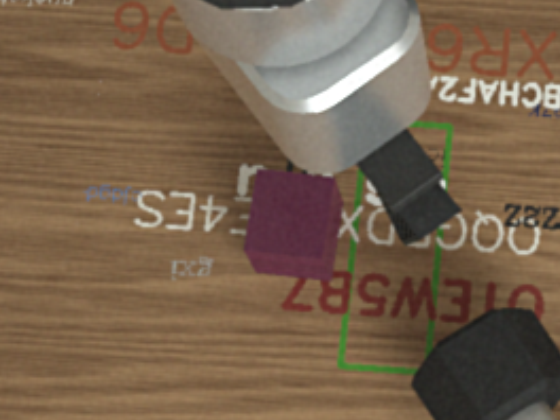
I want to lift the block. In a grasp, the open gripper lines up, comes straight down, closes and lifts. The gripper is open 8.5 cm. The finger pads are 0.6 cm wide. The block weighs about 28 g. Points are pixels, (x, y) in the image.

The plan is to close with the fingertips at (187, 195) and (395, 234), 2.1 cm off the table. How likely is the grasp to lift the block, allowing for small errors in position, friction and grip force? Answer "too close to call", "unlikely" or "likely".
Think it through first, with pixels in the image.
Way in: clear.
The fingers overlap it by 0.8 cm from their tips.
Width at the pads: 3.1 cm
Once gripped, the pads press on it head-on.
Weight: about 28 g
Center of mass: (294, 225), 0.2 cm horizontally from the middle of where it's gripped
The pads can hold that.
Answer: likely
